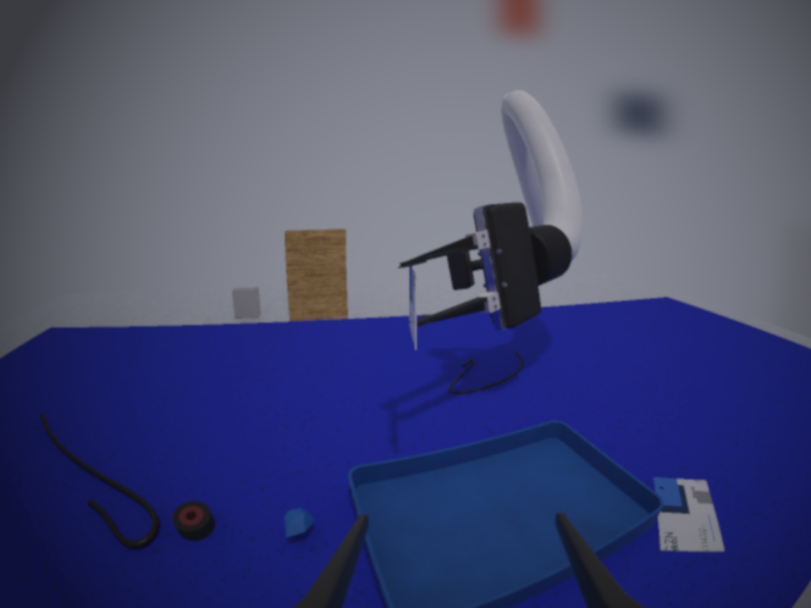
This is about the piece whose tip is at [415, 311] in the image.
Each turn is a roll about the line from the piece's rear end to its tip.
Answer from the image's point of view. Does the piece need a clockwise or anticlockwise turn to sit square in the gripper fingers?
anticlockwise
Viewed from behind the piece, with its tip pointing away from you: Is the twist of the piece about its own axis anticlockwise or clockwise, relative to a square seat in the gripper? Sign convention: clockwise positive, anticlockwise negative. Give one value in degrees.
-11
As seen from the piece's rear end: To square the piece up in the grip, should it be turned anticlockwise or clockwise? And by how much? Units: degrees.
clockwise, 11°
